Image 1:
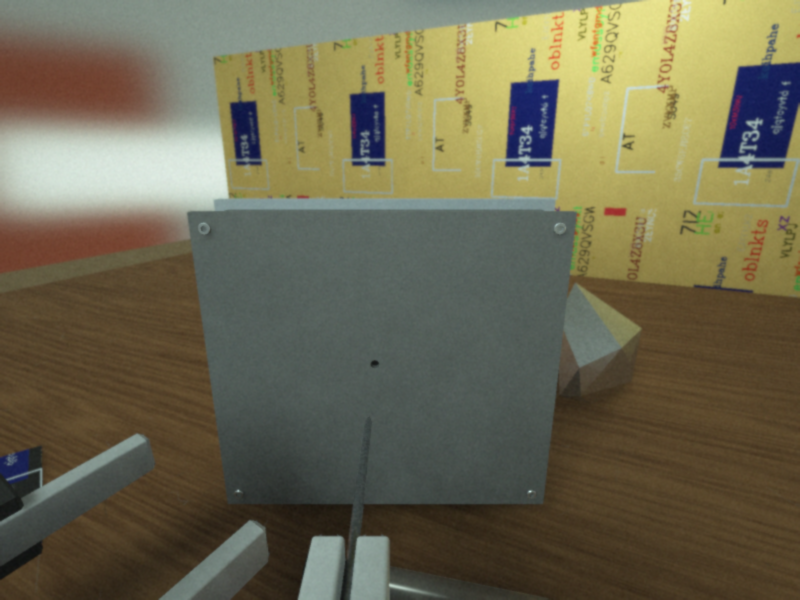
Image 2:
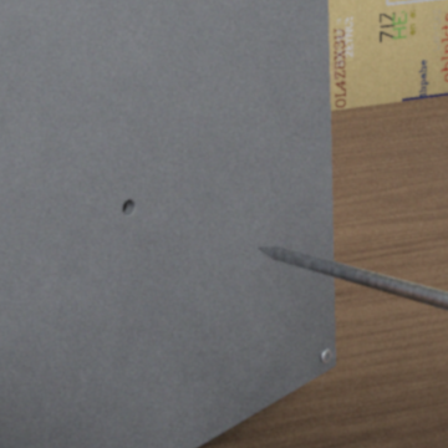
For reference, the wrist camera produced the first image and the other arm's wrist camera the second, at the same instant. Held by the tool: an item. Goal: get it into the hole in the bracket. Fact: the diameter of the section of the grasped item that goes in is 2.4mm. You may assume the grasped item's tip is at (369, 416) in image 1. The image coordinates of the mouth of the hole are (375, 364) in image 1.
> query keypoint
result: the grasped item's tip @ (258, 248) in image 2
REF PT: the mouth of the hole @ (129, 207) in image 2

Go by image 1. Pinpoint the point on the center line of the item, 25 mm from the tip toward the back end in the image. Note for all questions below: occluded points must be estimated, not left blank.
(362, 471)
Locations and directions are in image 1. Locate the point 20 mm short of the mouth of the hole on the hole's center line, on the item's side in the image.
(371, 391)
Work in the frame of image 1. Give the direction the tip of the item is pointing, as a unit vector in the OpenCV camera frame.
[0.00, -0.30, 0.95]
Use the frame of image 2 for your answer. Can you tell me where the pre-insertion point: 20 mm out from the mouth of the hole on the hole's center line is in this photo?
(197, 226)
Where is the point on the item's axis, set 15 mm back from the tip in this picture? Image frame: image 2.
(338, 270)
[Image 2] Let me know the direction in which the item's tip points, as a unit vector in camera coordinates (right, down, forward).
[-0.55, -0.12, 0.83]
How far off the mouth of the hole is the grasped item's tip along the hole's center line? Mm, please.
34.0 mm
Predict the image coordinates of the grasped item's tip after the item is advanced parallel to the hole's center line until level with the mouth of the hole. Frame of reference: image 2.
(129, 211)
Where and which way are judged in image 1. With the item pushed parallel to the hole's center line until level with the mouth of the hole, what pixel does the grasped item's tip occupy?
(375, 366)
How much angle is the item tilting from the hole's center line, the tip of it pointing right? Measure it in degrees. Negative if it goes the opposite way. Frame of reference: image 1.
0.0
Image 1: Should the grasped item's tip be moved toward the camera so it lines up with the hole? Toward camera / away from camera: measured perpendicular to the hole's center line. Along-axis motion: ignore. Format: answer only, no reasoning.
Yes
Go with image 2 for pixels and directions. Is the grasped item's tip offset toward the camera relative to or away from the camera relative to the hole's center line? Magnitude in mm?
0.4 mm away
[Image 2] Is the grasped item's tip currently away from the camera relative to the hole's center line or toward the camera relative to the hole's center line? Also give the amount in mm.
0.4 mm away
